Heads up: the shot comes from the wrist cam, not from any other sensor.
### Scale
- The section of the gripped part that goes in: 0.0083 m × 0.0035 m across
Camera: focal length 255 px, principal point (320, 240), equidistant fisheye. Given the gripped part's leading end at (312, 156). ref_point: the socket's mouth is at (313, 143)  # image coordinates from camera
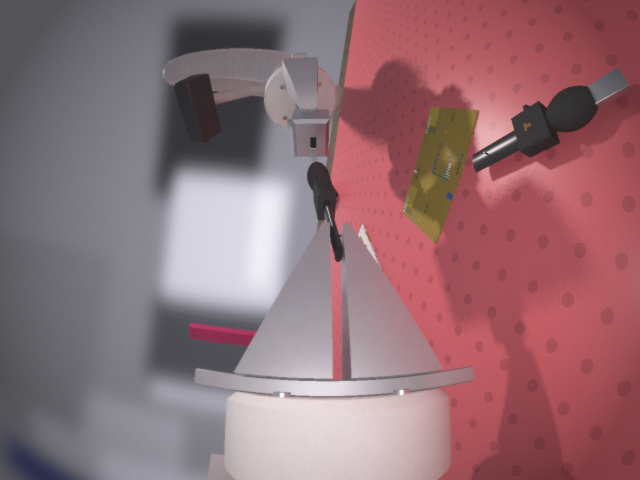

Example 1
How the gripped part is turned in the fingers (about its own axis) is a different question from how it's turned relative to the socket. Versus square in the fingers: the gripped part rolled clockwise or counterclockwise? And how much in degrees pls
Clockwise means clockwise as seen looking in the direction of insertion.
Counterclockwise, 1 degree
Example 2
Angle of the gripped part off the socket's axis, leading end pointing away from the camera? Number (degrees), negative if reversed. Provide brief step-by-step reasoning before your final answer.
Leading end at (312, 156)
50 mm back along its center line: (324, 200)
If it were straight, that would be at (309, 210)
The difference has a component of 9.3 px closer to the camera
At about 1.27 px/mm, that's 9.3 / 1.27 = 7.3 mm
Its tail end leans asin(7.3 / 50) = 8° that way, so its leading end points farther from the camera
Answer: 8
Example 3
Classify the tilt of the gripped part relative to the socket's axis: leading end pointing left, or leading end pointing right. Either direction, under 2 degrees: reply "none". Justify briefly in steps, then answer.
Leading end at (312, 156)
50 mm back along its center line: (324, 200)
If it were straight, that would be at (309, 210)
The difference has a component of 14.2 px right
At about 1.87 px/mm, that's 14.2 / 1.87 = 7.6 mm
Its tail end leans asin(7.6 / 50) = 9° that way, so its leading end points left
Answer: Left
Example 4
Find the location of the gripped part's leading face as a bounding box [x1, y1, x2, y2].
[309, 150, 314, 161]
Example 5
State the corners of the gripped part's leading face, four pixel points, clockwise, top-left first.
(309, 151), (314, 150), (314, 160), (310, 161)
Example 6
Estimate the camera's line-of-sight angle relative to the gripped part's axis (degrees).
29 degrees
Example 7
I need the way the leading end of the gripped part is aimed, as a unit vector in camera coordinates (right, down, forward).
[-0.15, -0.72, 0.68]
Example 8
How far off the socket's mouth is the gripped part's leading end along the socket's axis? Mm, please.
16.3 mm
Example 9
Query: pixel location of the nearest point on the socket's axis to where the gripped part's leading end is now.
(312, 155)
